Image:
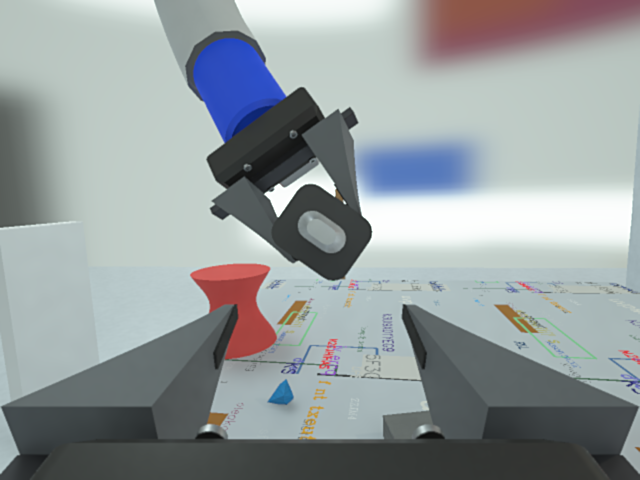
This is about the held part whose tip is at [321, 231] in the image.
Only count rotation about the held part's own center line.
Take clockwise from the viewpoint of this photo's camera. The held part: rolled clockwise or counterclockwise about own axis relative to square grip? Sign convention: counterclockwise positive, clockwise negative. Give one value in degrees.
21
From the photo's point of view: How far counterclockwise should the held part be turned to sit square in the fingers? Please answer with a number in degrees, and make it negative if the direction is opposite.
-21
